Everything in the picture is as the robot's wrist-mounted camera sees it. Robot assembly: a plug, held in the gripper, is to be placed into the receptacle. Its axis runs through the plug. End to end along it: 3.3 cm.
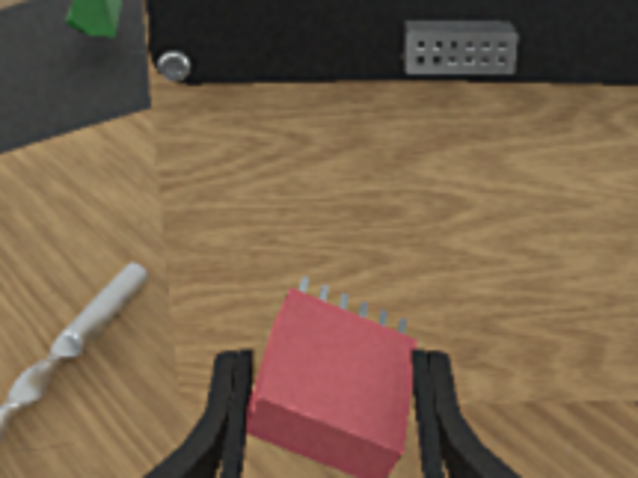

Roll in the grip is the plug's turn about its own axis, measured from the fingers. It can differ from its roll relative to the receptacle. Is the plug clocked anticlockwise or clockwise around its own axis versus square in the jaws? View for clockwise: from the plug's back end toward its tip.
clockwise
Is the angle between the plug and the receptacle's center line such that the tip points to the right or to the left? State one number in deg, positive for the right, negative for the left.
9
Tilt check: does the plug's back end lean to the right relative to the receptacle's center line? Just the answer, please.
no
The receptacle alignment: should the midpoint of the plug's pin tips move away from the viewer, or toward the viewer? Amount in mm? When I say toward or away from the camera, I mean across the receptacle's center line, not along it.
toward, 11.1 mm
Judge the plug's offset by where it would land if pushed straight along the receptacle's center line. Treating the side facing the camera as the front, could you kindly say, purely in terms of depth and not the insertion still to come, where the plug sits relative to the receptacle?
Behind it
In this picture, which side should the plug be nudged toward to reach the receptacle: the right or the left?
It should be nudged toward the right.
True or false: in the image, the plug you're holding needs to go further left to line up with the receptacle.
False
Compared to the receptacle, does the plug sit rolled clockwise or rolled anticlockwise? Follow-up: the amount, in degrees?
clockwise, 22°
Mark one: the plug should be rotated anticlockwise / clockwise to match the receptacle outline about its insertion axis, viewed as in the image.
anticlockwise
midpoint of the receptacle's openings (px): (461,53)
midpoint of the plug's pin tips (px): (350,308)
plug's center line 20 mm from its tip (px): (334,383)
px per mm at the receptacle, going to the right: 4.6
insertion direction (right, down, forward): [-0.03, -0.62, 0.79]
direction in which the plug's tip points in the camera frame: [0.13, -0.62, 0.77]
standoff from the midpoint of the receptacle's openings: 70.0 mm
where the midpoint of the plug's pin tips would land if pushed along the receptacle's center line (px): (334,127)
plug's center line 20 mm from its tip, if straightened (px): (356,383)
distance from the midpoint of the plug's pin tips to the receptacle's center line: 32.3 mm
